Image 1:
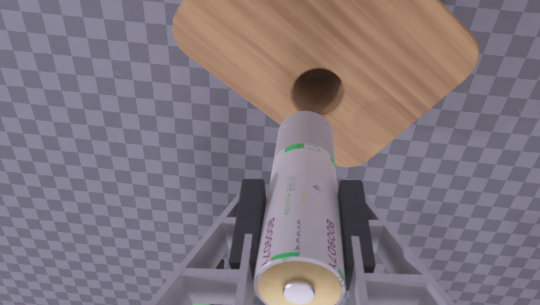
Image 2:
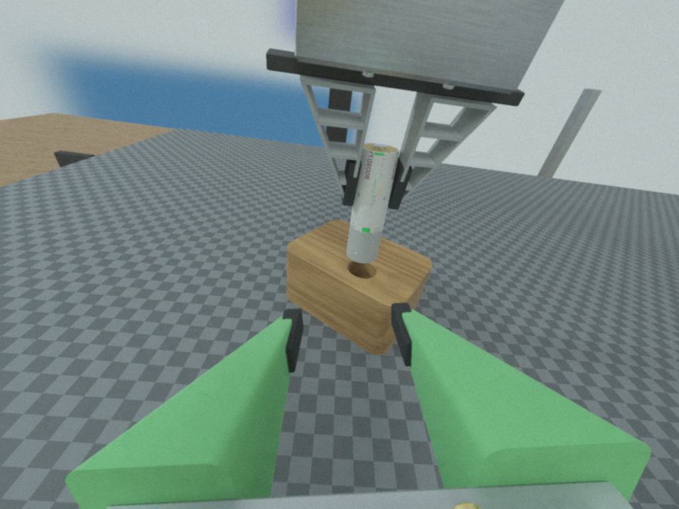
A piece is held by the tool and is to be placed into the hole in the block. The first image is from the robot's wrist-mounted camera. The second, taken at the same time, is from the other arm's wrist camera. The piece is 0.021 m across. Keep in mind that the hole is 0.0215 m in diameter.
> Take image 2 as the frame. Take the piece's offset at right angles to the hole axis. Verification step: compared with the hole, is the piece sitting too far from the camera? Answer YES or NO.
NO
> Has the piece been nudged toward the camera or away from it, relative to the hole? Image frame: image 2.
Toward it
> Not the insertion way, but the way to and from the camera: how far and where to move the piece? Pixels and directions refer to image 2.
10.0 mm farther from the camera
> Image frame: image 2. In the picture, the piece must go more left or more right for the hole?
More right
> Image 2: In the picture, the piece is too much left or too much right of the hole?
Too much left
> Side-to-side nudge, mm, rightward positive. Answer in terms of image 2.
2.7 mm
